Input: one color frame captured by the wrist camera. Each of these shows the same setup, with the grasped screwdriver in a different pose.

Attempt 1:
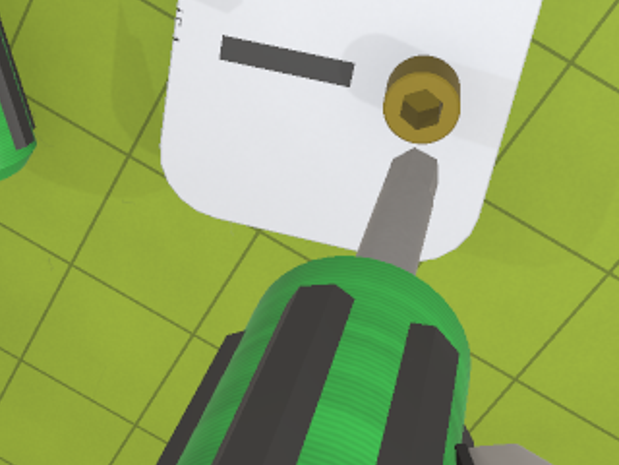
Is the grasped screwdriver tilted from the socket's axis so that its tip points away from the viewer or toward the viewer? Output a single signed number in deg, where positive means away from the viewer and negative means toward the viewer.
1
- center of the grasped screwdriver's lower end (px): (415, 169)

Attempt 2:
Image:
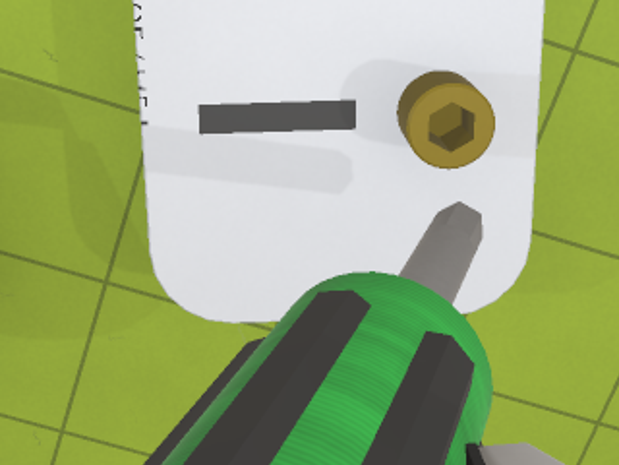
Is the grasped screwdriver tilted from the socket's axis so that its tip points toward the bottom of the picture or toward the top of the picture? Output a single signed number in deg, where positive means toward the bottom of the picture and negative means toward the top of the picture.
0
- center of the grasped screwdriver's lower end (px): (460, 224)

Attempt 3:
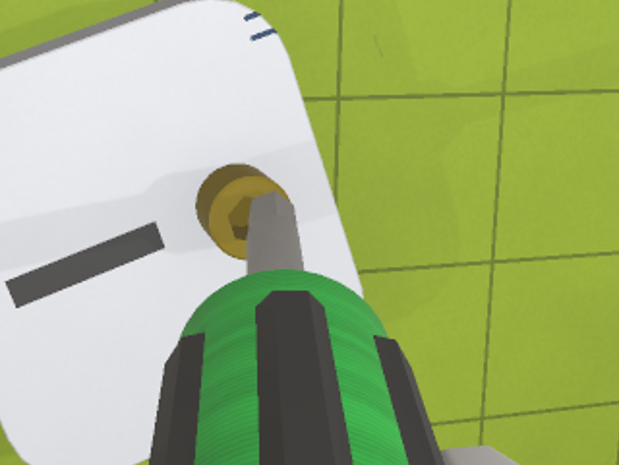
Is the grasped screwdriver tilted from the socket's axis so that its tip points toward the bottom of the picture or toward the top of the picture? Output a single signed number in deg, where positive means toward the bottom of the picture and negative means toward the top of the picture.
-5
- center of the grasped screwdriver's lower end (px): (270, 212)

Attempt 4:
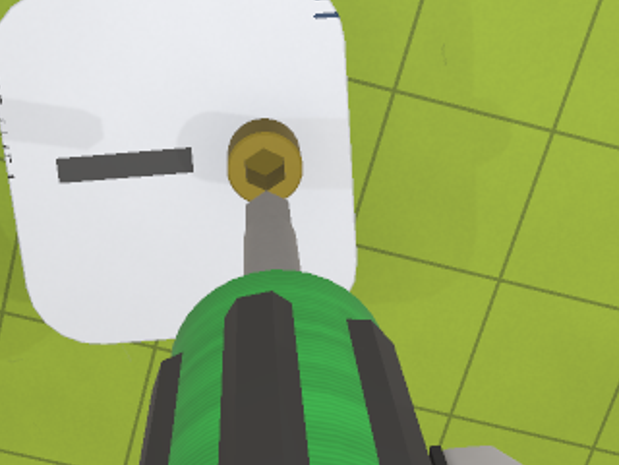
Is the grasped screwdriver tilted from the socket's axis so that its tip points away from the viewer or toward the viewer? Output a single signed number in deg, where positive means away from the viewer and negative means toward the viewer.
0
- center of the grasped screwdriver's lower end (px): (268, 213)

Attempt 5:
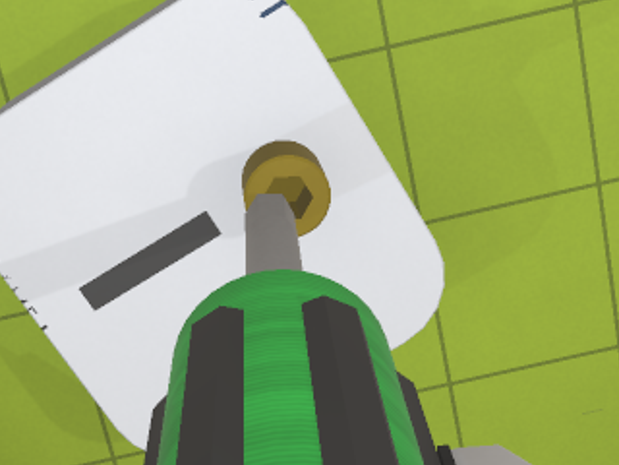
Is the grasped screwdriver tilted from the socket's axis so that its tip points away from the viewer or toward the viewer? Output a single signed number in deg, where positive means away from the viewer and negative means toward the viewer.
-1
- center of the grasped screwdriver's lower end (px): (269, 212)
